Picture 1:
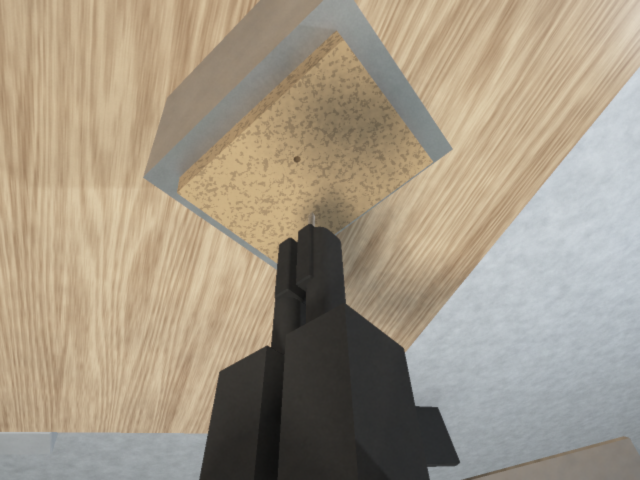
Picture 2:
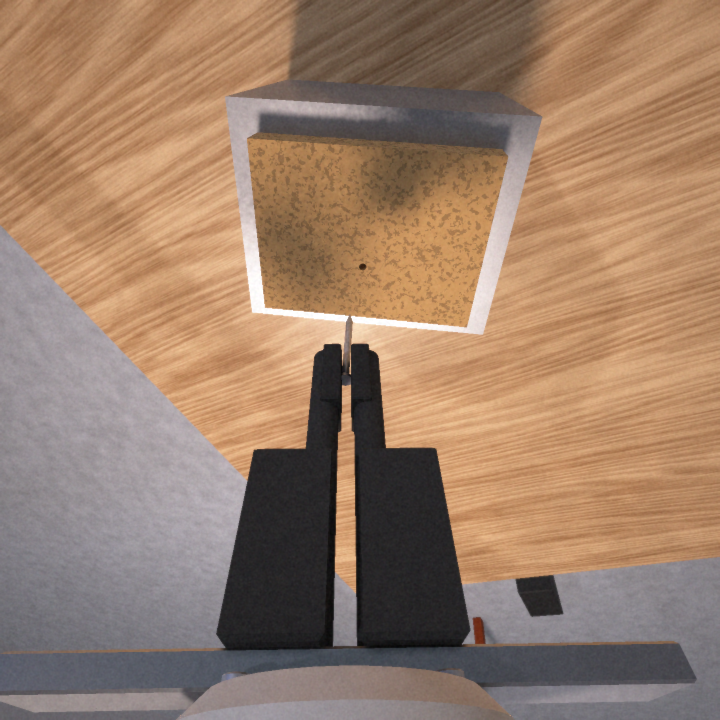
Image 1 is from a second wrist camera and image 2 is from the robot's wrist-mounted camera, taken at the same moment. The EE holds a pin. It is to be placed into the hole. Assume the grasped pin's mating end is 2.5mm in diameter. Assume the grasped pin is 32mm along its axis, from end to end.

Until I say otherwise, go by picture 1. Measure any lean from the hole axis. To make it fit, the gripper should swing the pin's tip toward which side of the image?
Left
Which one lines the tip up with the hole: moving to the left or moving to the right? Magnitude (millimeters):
Left, 0.5 mm
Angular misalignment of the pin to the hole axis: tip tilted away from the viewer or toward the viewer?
Away
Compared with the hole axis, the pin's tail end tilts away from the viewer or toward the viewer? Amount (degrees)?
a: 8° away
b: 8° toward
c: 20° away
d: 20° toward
b
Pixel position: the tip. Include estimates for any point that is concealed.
[311, 211]
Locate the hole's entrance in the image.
[297, 159]
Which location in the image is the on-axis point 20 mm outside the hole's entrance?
[302, 182]
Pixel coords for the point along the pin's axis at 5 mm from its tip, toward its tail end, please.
[311, 218]
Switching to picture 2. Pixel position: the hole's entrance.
[362, 266]
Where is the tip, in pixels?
[350, 314]
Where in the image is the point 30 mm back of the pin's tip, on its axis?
[345, 376]
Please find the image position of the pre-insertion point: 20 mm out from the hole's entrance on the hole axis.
[357, 287]
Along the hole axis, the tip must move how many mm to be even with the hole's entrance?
42.0 mm
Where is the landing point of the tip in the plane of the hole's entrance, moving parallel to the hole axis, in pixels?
[361, 266]
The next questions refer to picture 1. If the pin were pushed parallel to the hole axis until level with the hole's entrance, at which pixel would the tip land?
[298, 158]
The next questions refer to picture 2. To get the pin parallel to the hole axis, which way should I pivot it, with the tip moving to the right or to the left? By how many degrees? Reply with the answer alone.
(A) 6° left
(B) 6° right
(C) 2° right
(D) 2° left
B
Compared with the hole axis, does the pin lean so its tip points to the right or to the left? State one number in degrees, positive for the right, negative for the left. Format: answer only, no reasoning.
-6
